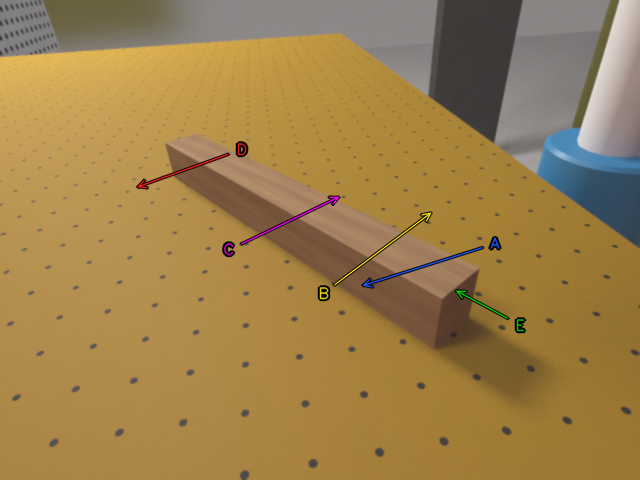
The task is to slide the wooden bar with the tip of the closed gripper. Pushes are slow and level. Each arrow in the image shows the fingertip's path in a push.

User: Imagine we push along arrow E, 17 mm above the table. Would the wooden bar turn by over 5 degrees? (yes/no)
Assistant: no
